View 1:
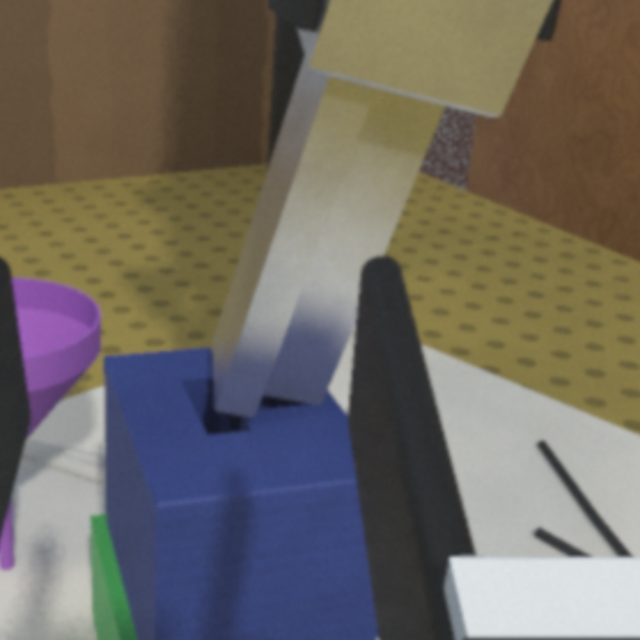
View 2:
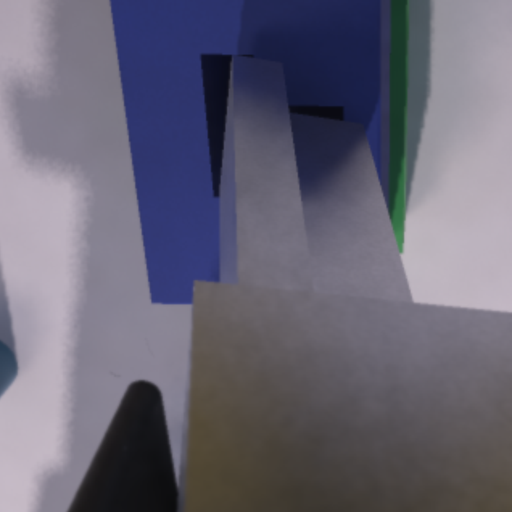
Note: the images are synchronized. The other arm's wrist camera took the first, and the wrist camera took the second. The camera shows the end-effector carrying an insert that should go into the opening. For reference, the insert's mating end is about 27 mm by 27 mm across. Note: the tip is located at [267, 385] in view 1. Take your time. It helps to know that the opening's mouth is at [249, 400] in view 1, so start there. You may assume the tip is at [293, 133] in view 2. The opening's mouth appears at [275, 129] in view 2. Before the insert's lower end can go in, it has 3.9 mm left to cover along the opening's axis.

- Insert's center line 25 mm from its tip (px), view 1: [297, 302]
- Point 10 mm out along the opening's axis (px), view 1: [251, 364]
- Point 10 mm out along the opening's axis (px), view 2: [267, 139]
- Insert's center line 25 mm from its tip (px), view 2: [302, 193]
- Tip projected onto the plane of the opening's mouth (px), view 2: [296, 129]
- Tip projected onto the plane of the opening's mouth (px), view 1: [266, 399]
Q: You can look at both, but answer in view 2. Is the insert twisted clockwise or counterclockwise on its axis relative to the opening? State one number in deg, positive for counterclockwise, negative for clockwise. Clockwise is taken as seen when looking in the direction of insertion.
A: -11
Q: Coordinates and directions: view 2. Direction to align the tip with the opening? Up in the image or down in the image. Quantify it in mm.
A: 0.1 mm up
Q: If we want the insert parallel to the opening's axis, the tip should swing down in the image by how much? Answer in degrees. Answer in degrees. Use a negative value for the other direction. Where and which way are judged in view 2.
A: 14
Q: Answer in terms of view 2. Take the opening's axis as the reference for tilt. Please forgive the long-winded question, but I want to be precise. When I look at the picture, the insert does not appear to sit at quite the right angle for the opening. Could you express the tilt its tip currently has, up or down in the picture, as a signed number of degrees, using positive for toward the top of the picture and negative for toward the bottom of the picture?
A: +14°
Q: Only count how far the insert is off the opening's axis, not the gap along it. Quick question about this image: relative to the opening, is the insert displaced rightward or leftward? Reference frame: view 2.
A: It's displaced rightward.
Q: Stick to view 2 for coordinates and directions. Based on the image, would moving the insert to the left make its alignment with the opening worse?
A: No
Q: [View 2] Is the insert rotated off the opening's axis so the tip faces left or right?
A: Left
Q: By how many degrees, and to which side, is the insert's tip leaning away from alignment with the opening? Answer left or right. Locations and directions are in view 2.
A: 10 degrees, left
